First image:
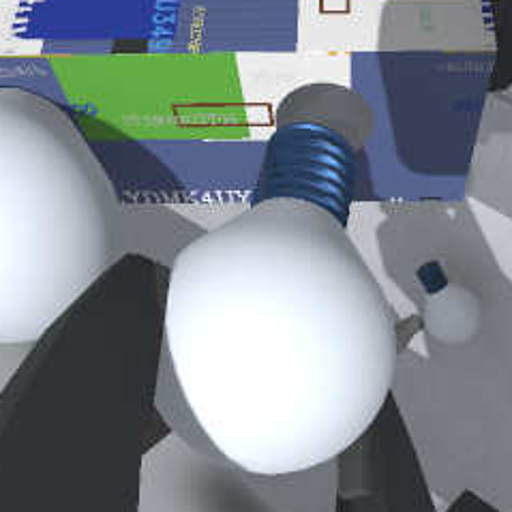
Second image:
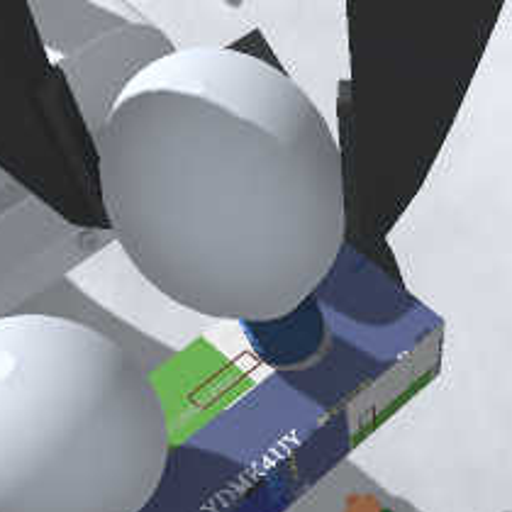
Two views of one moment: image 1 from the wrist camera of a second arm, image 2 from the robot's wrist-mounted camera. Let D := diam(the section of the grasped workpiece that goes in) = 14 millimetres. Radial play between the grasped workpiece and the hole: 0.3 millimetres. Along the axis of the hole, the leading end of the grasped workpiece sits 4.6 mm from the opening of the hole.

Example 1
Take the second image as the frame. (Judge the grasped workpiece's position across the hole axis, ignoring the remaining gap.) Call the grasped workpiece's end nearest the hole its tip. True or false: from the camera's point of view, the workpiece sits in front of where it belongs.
True
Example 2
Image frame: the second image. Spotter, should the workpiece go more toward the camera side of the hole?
No
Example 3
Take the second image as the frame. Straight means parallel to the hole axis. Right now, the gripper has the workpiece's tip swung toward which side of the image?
Right
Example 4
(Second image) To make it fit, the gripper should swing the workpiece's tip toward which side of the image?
Left
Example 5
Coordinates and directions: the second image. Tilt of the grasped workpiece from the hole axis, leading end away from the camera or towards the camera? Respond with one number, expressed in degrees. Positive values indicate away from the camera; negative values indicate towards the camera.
4
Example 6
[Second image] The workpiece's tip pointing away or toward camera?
away
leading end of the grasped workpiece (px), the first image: [312, 156]
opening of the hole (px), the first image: [324, 123]
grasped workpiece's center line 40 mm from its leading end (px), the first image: [259, 401]
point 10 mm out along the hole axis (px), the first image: [323, 176]
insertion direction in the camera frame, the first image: [0.00, -0.91, 0.41]
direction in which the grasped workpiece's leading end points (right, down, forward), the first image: [0.14, -0.90, 0.41]
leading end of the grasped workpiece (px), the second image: [287, 332]
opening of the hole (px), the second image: [291, 337]
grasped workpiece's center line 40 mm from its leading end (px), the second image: [209, 148]
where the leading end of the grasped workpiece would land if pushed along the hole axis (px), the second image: [291, 349]
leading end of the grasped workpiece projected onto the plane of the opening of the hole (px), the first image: [312, 133]
